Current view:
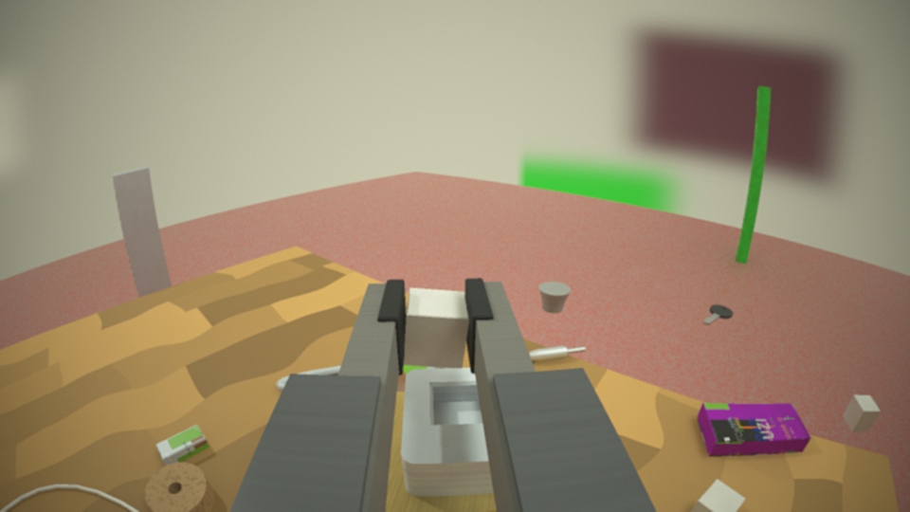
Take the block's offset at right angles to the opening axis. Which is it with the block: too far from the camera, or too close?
Too far from the camera, 10 mm.
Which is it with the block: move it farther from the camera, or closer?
Move it closer to the camera, 10 mm.
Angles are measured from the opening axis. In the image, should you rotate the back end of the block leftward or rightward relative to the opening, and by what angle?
Leftward, 5.6°
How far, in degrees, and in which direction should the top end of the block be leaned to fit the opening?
5.6° to the left
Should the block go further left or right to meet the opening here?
right
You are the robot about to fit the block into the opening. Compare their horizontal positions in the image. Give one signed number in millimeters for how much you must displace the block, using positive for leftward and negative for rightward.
-11 mm
